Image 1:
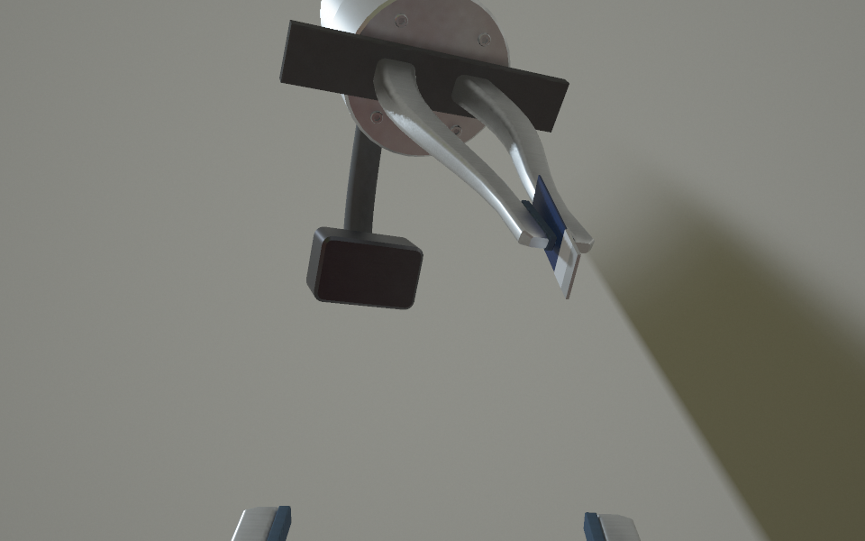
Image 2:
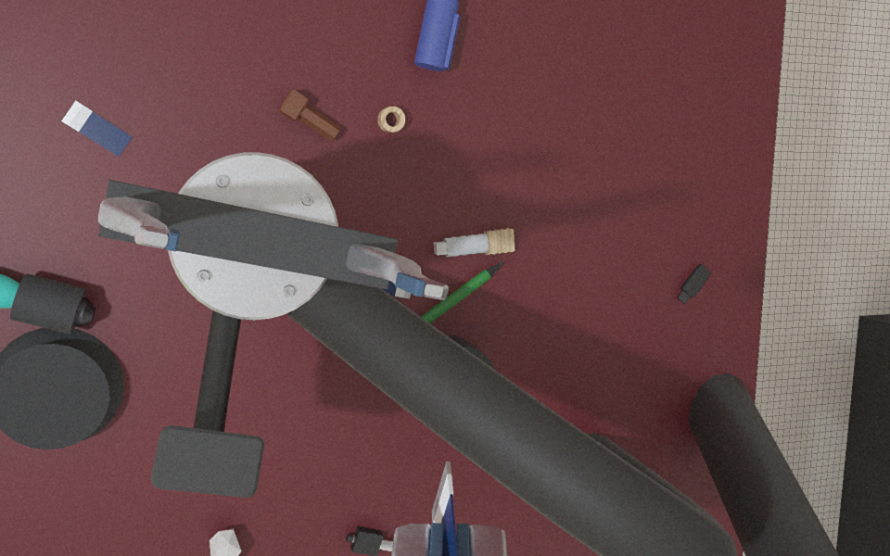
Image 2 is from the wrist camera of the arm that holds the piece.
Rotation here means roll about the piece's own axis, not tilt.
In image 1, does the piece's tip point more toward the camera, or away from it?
toward
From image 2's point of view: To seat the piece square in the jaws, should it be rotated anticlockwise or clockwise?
anticlockwise
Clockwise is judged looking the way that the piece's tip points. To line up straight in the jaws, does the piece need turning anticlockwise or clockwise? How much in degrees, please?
13° anticlockwise
